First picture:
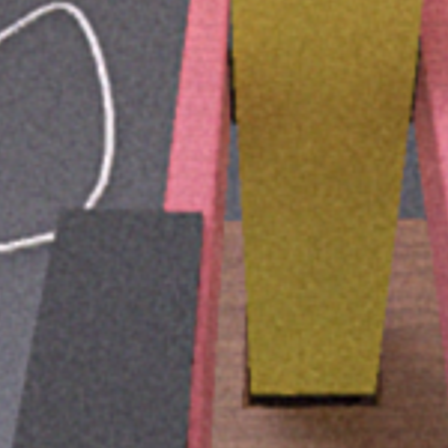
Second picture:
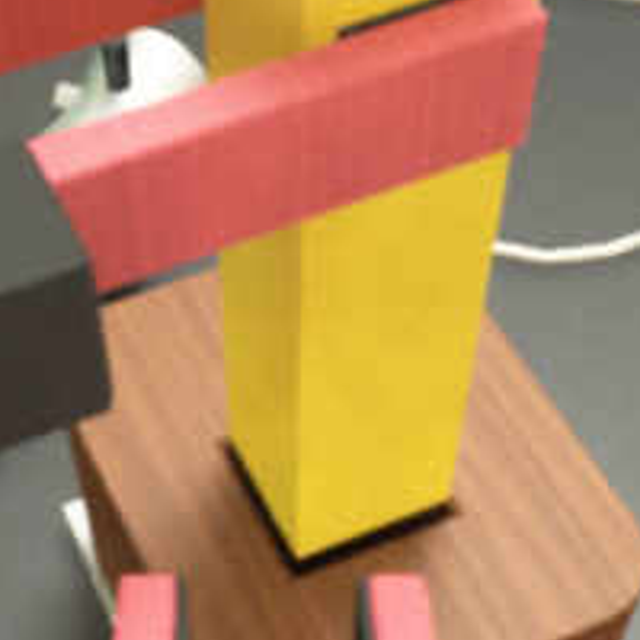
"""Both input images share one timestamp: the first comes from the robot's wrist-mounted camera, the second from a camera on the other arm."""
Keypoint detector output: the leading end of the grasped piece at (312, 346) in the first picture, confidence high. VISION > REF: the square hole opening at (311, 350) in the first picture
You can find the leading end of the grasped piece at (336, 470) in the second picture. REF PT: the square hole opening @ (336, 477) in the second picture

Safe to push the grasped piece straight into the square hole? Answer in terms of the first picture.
Yes. It's lined up and straight, so guide it straight in.
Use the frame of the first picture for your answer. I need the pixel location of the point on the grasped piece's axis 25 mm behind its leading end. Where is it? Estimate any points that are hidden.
(314, 271)
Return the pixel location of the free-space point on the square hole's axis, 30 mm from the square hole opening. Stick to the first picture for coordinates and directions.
(315, 259)
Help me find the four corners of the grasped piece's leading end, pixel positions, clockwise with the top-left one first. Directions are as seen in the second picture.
(239, 441), (370, 392), (437, 499), (301, 553)
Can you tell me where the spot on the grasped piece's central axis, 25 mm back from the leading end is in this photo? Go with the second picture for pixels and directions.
(343, 354)
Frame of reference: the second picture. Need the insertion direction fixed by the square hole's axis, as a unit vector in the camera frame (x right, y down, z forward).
[0.04, 0.48, 0.88]
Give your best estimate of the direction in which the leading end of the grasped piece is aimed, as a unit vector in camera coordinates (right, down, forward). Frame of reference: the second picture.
[0.04, 0.48, 0.88]
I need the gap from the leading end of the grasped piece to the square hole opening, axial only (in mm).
1.7
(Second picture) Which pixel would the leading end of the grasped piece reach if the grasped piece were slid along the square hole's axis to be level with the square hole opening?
(336, 477)
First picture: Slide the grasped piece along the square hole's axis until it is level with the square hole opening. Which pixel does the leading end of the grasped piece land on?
(311, 350)
